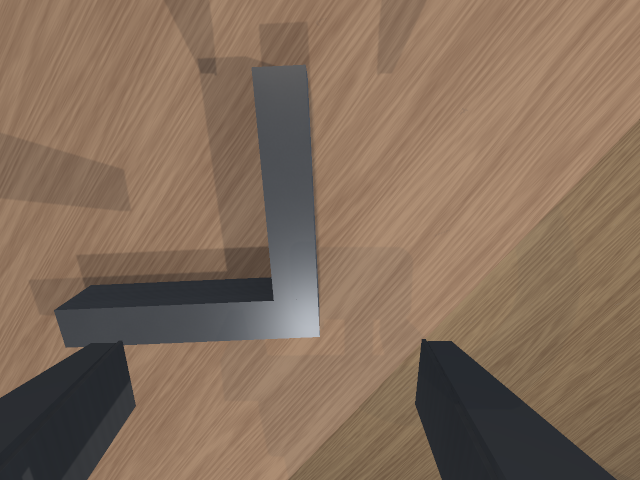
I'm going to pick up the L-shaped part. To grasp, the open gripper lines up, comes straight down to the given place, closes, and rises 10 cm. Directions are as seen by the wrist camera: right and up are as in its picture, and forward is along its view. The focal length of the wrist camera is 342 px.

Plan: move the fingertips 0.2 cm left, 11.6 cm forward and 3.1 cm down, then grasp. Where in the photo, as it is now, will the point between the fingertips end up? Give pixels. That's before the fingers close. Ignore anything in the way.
[297, 347]

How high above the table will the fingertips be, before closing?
1.3 cm

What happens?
The fingers miss it, and close on air.

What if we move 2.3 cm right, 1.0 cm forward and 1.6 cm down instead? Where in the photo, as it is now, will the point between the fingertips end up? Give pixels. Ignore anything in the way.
[367, 417]

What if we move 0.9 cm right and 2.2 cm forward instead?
[314, 344]

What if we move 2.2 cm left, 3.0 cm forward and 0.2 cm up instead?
[216, 330]
